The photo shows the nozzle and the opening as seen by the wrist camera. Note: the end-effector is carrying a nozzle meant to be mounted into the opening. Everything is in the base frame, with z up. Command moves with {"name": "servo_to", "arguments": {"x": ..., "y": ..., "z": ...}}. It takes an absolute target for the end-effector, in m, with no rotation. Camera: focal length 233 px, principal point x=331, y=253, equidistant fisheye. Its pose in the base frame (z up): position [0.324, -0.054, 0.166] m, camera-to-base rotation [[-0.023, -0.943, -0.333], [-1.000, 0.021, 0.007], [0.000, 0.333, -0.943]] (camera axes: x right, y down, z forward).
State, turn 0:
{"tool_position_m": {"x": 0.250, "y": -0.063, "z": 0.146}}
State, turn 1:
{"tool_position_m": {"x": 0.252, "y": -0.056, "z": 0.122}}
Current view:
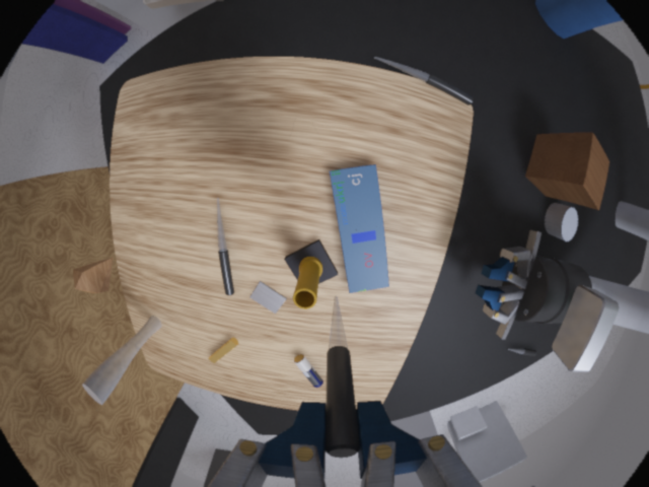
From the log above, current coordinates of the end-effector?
{"x": 0.252, "y": -0.056, "z": 0.122}
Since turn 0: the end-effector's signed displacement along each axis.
{"x": 0.002, "y": 0.007, "z": -0.024}
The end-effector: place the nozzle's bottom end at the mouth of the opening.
{"name": "servo_to", "arguments": {"x": 0.245, "y": -0.035, "z": 0.112}}
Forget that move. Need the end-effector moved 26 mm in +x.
{"name": "servo_to", "arguments": {"x": 0.278, "y": -0.056, "z": 0.122}}
